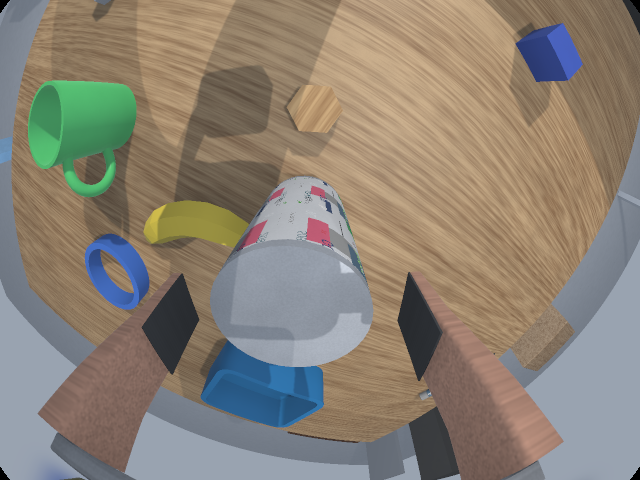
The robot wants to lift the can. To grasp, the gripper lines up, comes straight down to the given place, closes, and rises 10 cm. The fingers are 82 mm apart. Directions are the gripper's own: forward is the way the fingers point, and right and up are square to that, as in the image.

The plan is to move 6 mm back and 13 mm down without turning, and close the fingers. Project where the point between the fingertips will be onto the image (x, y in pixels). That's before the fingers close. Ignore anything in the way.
[294, 337]

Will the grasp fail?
Yes

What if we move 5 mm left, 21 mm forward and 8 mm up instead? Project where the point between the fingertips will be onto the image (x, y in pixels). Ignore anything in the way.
[283, 255]

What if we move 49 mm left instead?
[175, 296]

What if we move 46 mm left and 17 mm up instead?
[168, 262]

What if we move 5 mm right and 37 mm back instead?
[300, 392]
